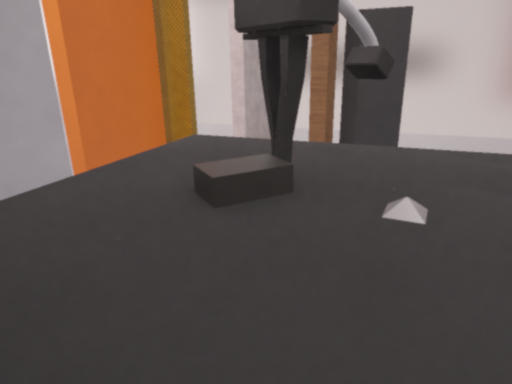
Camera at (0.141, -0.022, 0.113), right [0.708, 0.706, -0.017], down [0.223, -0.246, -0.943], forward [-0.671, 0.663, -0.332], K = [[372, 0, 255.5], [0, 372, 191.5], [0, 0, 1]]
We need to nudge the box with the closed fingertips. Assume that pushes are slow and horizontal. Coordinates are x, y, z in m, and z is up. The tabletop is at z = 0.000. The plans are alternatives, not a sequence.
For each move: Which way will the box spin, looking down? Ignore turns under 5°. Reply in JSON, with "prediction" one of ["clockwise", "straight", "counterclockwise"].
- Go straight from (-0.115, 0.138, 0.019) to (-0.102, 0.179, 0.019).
{"prediction": "straight"}
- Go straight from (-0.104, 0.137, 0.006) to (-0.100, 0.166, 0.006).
{"prediction": "straight"}
